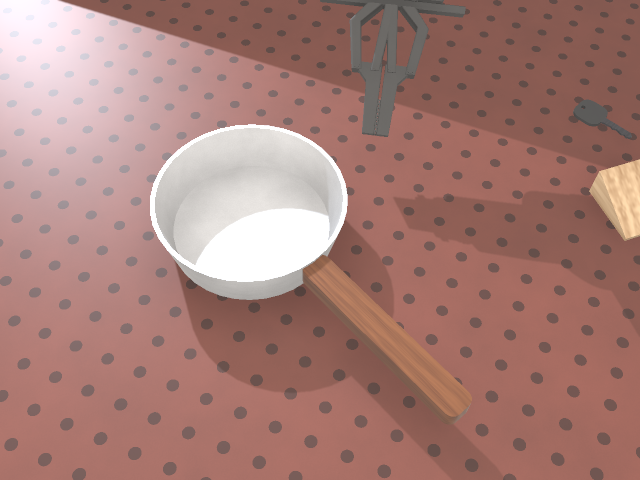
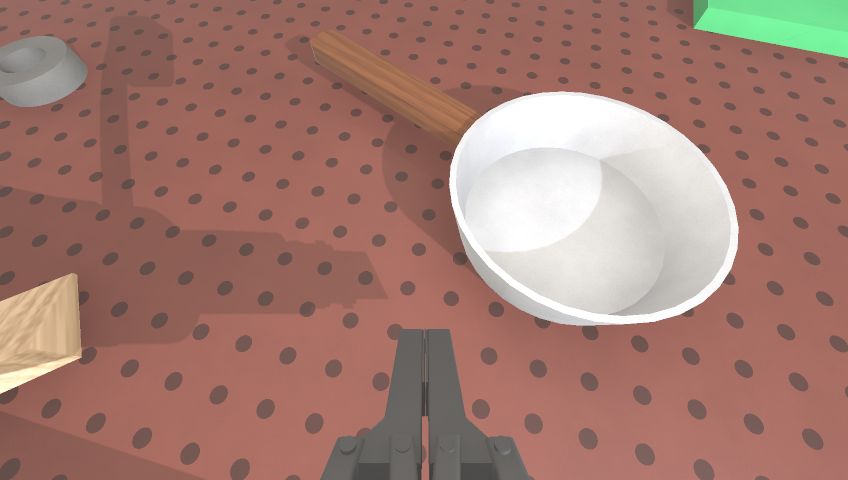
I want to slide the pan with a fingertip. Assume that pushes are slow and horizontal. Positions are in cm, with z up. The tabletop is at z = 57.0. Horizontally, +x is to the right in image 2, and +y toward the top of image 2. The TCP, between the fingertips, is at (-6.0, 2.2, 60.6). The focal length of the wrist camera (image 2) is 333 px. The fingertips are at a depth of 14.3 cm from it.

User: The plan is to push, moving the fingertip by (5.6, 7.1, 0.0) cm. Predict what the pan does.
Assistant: It slides along with almost no turn.
